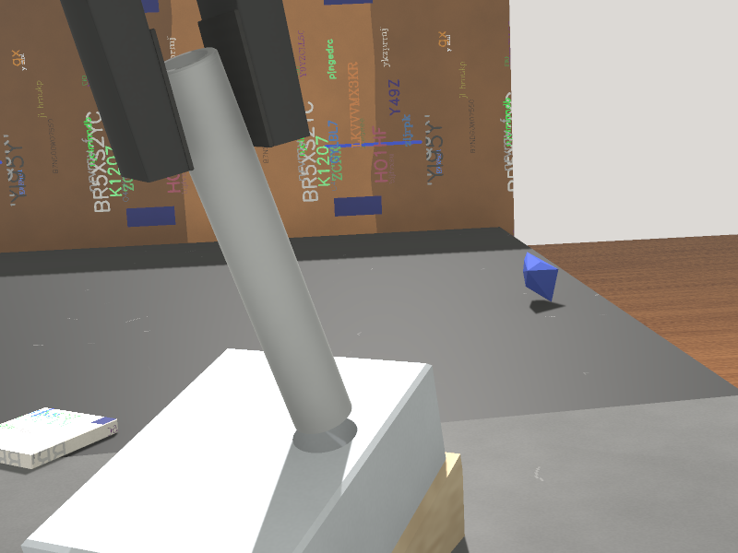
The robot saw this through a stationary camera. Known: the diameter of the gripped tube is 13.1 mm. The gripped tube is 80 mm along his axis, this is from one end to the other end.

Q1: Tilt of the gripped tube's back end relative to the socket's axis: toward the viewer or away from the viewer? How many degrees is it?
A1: 2 deg toward
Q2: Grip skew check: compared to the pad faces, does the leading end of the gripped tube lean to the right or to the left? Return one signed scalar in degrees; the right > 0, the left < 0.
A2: 9
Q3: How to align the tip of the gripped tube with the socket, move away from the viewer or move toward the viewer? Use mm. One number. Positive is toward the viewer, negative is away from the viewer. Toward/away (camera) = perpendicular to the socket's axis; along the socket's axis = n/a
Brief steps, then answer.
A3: Leading end at (322, 414), socket at (324, 434)
Gap along the axis ≈ 2.7 mm
Pushed straight in, it lands at (325, 425)
Its miss has a component of 8.4 px away from the viewer
Scale that way ≈ 2.47 px/mm
Offset = 8.4 / 2.47 = 3.4 mm
=> 3.4
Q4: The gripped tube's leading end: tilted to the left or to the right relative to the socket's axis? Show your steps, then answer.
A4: Leading end at (322, 414)
50 mm back along its center line: (241, 209)
If it were straight, that would be at (279, 196)
The difference has a component of 39.3 px to the left
At about 5.18 px/mm, that's 39.3 / 5.18 = 7.6 mm
Its back end leans asin(7.6 / 50) = 9° that way, so its leading end points to the right
=> Right
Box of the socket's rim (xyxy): [292, 416, 357, 452]
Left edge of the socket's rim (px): (292, 440)
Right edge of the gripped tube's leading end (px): (351, 404)
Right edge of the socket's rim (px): (357, 427)
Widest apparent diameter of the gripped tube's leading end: 61 px
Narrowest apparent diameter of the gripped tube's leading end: 32 px
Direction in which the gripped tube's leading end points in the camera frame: [0.30, 0.85, 0.43]
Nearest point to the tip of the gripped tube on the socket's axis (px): (322, 423)
